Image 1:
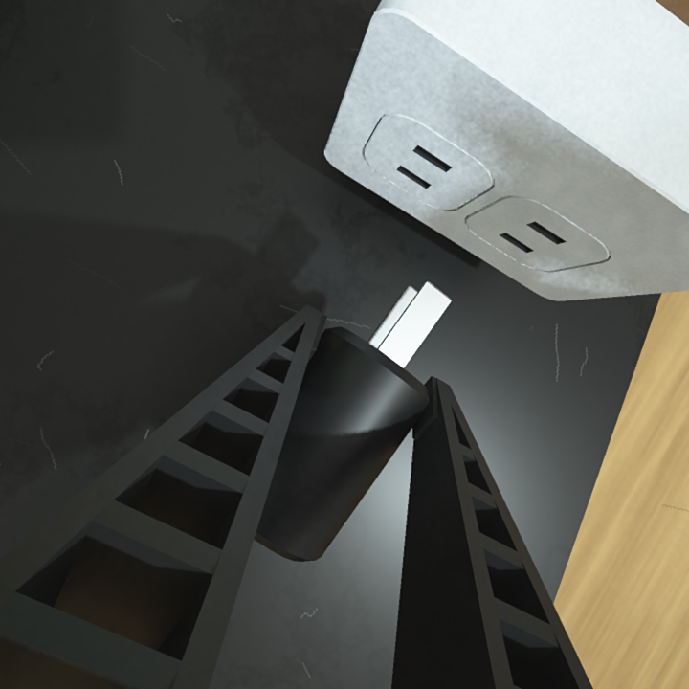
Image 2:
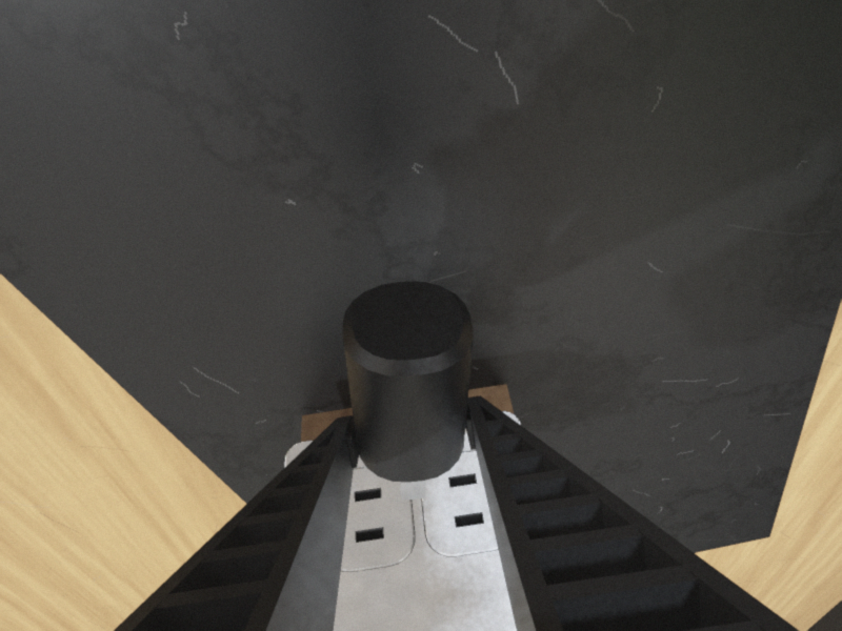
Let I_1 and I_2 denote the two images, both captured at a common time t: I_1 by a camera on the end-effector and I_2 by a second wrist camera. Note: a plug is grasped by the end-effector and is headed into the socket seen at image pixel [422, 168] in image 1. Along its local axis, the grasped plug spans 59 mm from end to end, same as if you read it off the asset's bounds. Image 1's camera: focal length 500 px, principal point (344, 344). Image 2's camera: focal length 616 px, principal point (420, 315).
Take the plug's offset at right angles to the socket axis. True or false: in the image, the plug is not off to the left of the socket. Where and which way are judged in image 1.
True

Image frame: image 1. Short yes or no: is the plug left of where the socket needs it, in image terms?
No

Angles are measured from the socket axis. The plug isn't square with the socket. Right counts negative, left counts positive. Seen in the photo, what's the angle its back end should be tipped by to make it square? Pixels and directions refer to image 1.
-7°

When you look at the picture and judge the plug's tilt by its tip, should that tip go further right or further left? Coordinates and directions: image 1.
The tip should go further left.

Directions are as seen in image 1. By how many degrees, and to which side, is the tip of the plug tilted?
7° to the right
